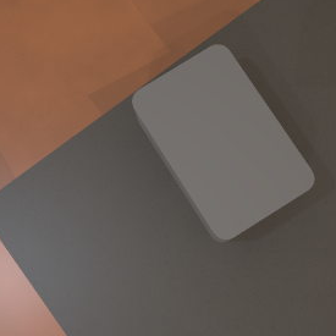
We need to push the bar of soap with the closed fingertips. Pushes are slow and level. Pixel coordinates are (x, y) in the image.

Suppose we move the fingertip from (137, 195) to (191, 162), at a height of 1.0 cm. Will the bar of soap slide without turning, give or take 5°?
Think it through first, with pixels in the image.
In the image, it goes mostly right.
The center of mass is at (220, 146).
The push's line passes through the center of mass.
Pushing right, through the center of mass, slides it with almost no turn.
Answer: Yes.
